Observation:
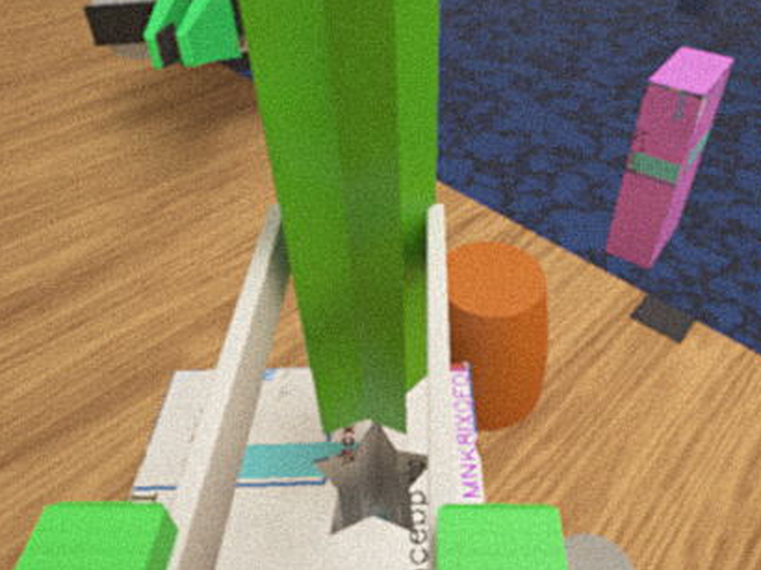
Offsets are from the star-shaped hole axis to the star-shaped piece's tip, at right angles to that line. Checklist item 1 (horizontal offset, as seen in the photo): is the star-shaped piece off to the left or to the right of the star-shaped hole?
Right

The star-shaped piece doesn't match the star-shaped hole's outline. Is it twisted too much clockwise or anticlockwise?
clockwise

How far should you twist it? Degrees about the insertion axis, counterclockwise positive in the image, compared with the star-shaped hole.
+2

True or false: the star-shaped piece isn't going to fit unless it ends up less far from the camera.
True
